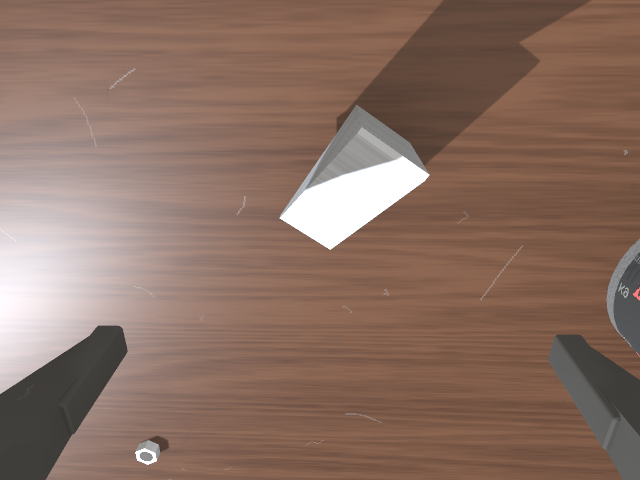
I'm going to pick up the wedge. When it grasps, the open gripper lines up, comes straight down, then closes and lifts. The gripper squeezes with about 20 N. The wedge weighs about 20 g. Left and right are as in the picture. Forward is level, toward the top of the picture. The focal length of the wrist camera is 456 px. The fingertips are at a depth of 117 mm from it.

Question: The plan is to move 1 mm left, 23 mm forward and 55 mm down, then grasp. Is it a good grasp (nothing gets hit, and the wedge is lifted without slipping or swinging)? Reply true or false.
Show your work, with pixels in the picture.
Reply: Open fingertips: (177, 187) and (493, 190)
Their height above the table: 6 mm
Way in: clear.
The fingers overlap it by 22 mm from their tips.
Width at the pads: 31 mm
Once gripped, the pads press on it about 10° from head-on.
Weight: about 20 g
Center of mass: (355, 175), 7 mm horizontally from the middle of where it's gripped
The pads can hold that.
Answer: true

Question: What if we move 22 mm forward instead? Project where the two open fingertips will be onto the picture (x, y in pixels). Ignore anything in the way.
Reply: (109, 264) and (570, 270)

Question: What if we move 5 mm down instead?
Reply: (133, 327) and (542, 335)

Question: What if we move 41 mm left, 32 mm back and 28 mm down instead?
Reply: (61, 361) and (373, 368)
